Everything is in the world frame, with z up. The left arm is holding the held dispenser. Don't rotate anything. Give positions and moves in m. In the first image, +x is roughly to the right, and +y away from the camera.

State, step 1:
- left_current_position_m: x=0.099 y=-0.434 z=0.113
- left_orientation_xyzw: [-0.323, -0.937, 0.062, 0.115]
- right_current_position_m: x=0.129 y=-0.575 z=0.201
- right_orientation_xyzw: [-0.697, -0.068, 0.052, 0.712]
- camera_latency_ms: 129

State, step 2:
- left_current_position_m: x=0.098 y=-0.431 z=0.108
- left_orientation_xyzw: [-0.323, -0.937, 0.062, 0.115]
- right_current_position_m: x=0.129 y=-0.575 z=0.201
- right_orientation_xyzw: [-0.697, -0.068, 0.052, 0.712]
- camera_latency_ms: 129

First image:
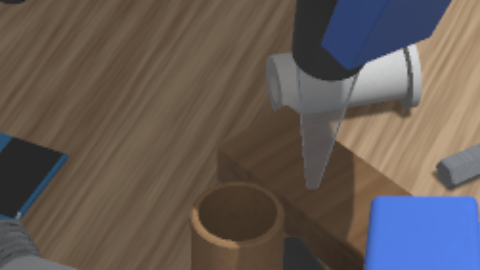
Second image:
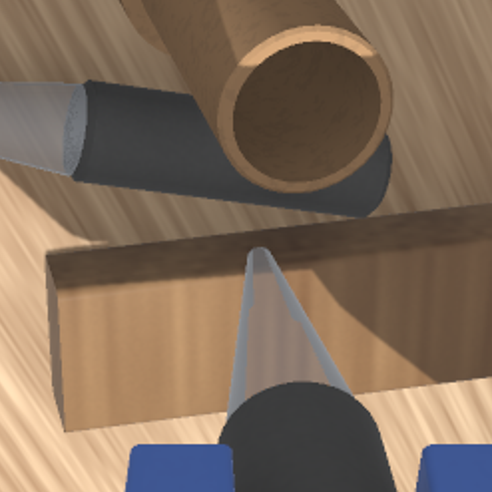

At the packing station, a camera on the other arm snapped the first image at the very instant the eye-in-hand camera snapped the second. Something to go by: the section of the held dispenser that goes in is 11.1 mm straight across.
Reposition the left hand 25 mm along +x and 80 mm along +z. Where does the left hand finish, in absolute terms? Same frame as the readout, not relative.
x=0.123 y=-0.431 z=0.188
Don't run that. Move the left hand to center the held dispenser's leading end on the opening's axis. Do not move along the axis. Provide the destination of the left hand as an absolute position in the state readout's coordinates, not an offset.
x=0.086 y=-0.439 z=0.108
